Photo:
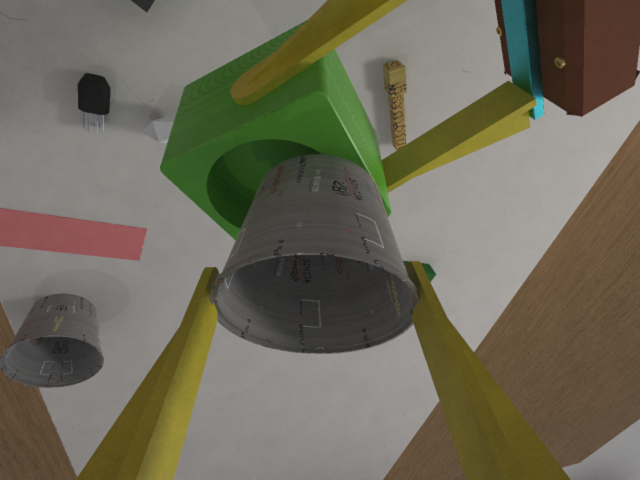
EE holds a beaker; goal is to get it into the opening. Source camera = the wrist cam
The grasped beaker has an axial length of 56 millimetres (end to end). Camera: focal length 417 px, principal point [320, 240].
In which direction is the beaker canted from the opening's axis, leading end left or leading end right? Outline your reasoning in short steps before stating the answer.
Leading end at [318, 201]
50 mm back along its center line: [315, 299]
If it were straight, that would be at [322, 297]
The difference has a component of 7.6 px left
At about 2.66 px/mm, that's 7.6 / 2.66 = 2.9 mm
Its back end leans asin(2.9 / 50) = 3° that way, so its leading end points right
So: Right

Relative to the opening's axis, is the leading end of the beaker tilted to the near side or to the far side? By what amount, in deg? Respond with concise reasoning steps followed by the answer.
If it were straight, the beaker would be seen about 46° from end-on
It's seen about 47° from end-on
Its back end leans 47 - 46 = 1° to the far side, so its leading end points to the near side
So: 1° to the near side

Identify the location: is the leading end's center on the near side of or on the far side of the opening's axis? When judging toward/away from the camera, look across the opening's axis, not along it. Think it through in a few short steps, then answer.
Leading end at [318, 201], opening at [276, 194]
Gap along the axis ≈ 1.8 mm
Pushed straight in, it lands at [318, 198]
Its miss has a component of 3.8 px to the far side
Scale that way ≈ 1.57 px/mm
Offset = 3.8 / 1.57 = 2.4 mm
So: Far side
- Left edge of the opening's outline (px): [207, 193]
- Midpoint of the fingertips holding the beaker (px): [313, 276]
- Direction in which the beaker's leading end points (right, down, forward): [0.02, -0.79, 0.61]
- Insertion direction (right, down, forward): [-0.03, -0.78, 0.62]
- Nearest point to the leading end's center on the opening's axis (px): [275, 197]
